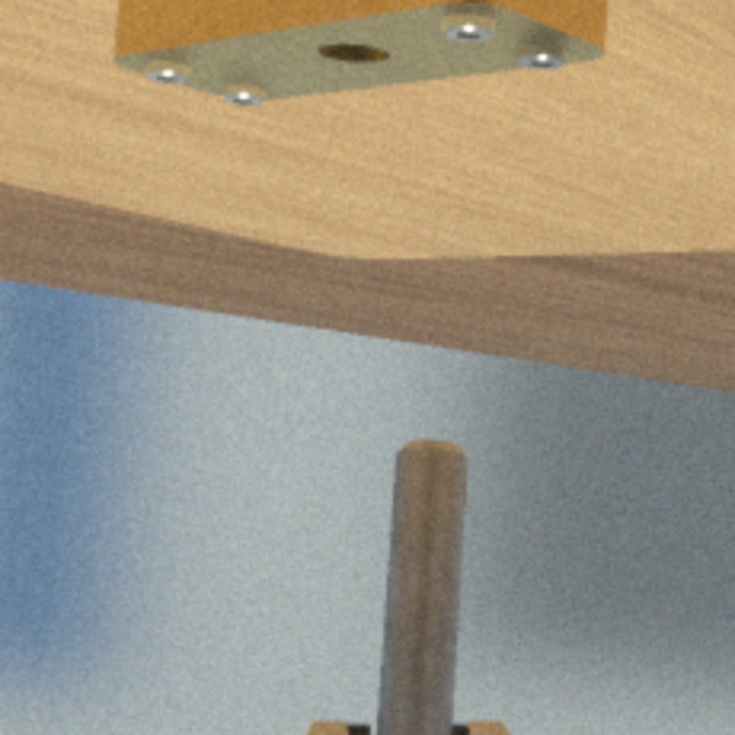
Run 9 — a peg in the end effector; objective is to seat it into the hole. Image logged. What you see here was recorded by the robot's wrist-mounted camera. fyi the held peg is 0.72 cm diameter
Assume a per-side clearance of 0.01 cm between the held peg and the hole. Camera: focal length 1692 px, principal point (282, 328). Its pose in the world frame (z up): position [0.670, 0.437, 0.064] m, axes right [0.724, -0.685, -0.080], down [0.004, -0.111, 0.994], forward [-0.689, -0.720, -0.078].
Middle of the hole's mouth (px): (353, 53)
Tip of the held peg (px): (432, 444)
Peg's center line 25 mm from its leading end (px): (416, 702)
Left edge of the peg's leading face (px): (408, 442)
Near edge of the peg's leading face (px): (434, 439)
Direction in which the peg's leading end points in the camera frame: [0.09, -0.97, 0.25]
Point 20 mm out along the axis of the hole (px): (338, 250)
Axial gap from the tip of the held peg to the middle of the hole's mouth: 38.4 mm

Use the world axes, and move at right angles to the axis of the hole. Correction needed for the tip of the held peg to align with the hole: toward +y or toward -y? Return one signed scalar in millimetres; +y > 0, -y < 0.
7.9

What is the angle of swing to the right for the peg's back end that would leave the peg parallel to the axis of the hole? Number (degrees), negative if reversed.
-0.1

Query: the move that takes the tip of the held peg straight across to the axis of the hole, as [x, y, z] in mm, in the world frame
[-7.4, 7.9, 0.0]

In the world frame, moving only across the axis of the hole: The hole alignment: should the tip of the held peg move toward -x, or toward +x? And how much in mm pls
-x, 7.4 mm

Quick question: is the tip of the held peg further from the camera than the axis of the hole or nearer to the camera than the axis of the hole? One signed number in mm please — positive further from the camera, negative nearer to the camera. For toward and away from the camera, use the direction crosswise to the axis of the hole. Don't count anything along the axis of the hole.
1.2

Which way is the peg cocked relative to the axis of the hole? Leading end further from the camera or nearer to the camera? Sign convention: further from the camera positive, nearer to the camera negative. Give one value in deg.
9.8

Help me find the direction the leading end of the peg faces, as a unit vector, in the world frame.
[-0.11, -0.13, -0.99]
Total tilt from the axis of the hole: 9.8°
